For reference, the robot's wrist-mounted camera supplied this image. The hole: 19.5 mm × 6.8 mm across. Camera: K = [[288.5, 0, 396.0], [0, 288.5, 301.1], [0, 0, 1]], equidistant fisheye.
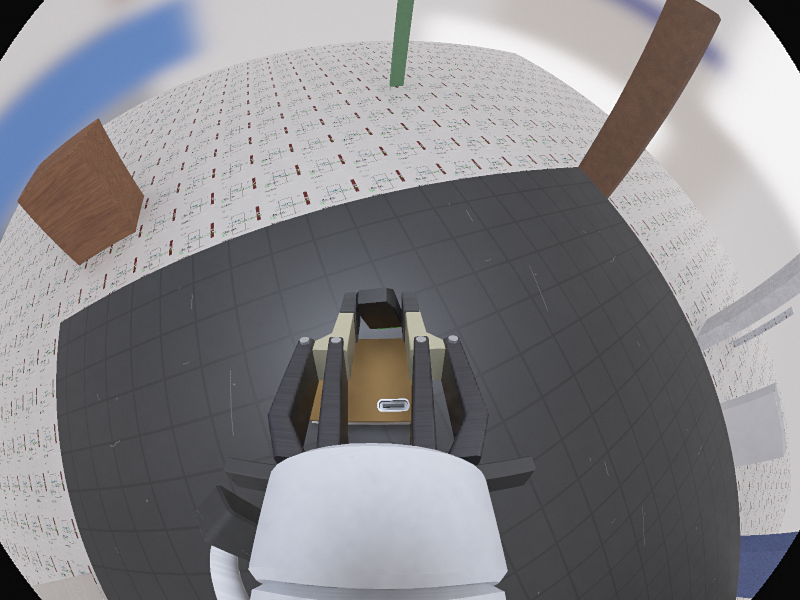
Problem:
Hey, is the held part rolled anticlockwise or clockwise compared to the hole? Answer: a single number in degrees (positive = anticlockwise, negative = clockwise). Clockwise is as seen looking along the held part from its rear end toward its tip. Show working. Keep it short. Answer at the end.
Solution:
Across its tip, its midline runs from (375, 325) to (401, 323)
Matched to the hole, that would run from (375, 325) to (401, 323)
So it's rolled about 0°
Final answer: 0

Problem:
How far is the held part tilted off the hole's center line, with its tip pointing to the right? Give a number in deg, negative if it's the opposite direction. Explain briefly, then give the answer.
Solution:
Tip at (388, 324)
30 mm back along its center line: (379, 307)
If it were straight, that would be at (386, 306)
The difference has a component of 7.0 px to the left
At about 1.66 px/mm, that's 7.0 / 1.66 = 4.2 mm
Its rear end leans asin(4.2 / 30) = 8° that way, so its tip points to the right
Final answer: 8

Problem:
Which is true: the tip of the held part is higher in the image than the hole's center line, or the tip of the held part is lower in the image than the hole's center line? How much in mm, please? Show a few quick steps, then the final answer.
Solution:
Tip at (388, 324), hole at (393, 405)
Gap along the axis ≈ 11.0 mm
Pushed straight in, it lands at (389, 330)
Its miss has a component of 75.5 px toward the top of the picture
Scale that way ≈ 1.38 px/mm
Offset = 75.5 / 1.38 = 54.7 mm
Final answer: Higher, 54.7 mm

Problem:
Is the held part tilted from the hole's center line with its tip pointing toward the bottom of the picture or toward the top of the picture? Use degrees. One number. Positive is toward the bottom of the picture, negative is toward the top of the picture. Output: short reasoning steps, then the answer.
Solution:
Tip at (388, 324)
30 mm back along its center line: (379, 307)
If it were straight, that would be at (386, 306)
The difference has a component of 1.3 px toward the bottom of the picture
At about 1.51 px/mm, that's 1.3 / 1.51 = 0.9 mm
Its rear end leans asin(0.9 / 30) = 2° that way, so its tip points toward the top of the picture
Final answer: -2

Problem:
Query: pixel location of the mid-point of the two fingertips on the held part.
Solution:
(380, 307)

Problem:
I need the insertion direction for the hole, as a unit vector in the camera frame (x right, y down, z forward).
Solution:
[0.03, 0.44, 0.90]

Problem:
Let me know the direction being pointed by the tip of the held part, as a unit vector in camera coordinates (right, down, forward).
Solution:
[0.16, 0.41, 0.90]
